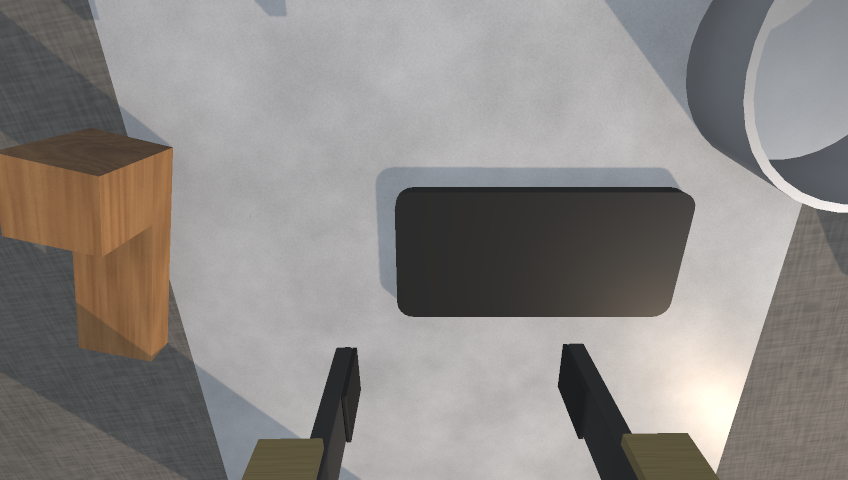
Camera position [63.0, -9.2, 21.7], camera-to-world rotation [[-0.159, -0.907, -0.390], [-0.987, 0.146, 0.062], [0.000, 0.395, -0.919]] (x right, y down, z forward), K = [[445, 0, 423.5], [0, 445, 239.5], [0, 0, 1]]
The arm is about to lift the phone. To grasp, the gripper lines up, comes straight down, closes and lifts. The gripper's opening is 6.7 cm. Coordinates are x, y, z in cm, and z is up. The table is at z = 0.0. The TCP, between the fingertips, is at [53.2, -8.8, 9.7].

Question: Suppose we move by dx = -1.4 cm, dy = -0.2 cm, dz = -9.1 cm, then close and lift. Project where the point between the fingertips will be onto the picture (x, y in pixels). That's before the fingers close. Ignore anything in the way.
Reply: [454, 275]

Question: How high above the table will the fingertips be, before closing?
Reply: 0.6 cm

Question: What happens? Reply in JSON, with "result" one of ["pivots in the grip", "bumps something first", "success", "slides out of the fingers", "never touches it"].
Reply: {"result": "bumps something first"}

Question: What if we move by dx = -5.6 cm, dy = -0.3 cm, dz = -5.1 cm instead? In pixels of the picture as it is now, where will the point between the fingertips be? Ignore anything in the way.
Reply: [472, 388]

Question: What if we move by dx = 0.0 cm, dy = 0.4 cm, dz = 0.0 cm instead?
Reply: [447, 368]
